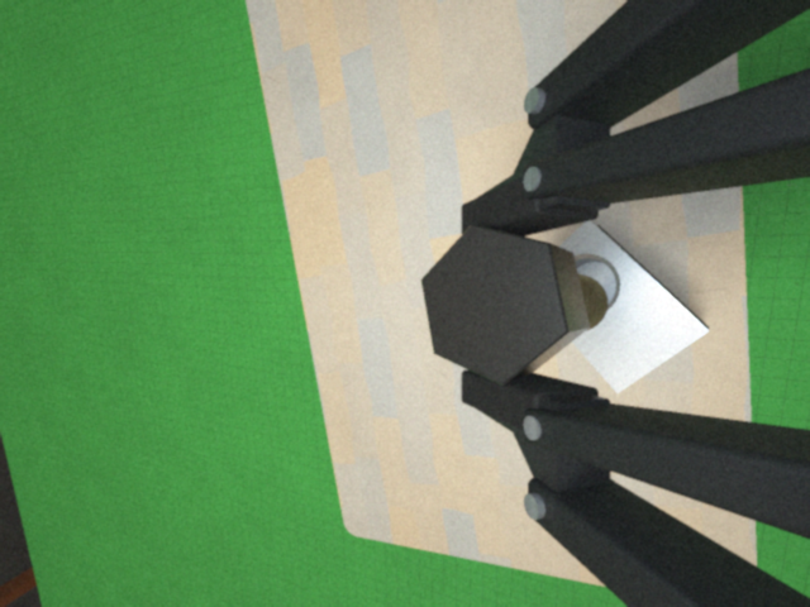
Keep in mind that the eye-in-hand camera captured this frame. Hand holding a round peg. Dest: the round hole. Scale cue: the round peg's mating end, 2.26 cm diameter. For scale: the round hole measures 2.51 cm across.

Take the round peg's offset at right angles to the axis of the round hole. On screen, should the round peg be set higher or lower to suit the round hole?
higher
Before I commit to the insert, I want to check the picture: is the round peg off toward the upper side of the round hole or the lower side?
It's off toward the lower side in the picture.
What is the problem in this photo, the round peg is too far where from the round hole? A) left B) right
B
